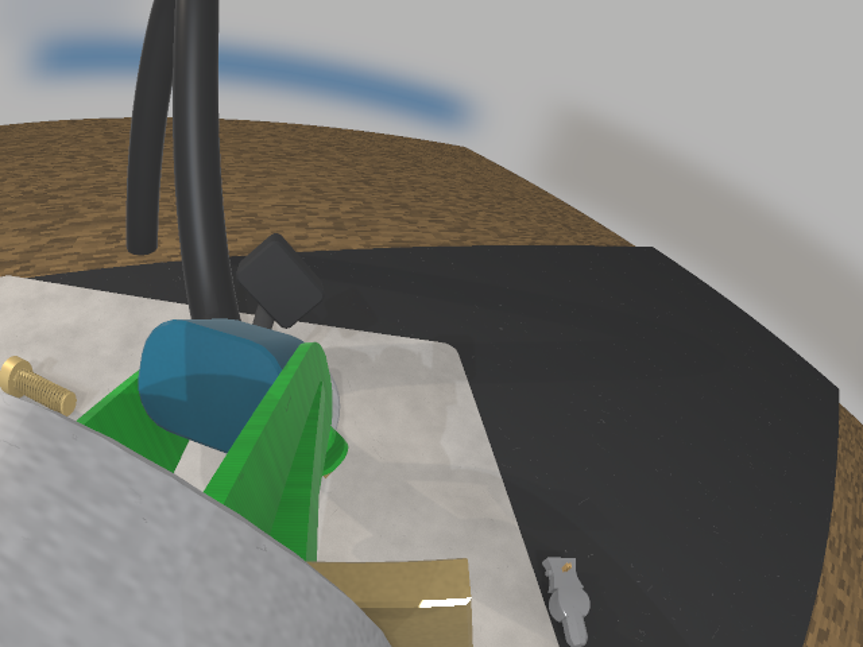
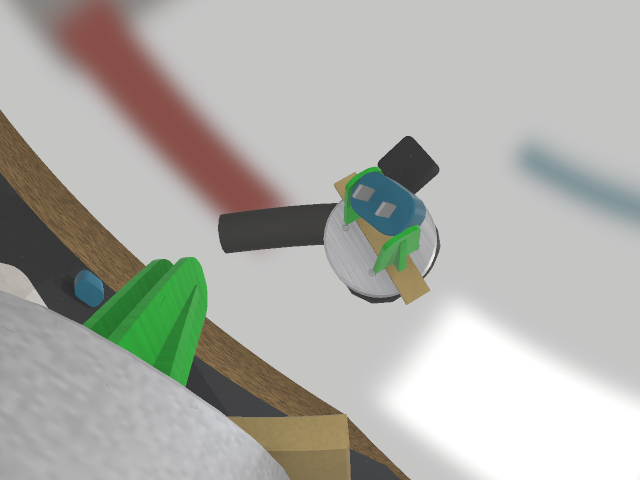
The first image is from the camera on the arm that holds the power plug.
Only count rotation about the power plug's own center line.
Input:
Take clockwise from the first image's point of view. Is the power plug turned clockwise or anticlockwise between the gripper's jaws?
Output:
Clockwise
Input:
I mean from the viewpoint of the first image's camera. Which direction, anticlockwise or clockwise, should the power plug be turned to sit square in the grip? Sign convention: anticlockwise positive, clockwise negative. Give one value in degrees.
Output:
+19
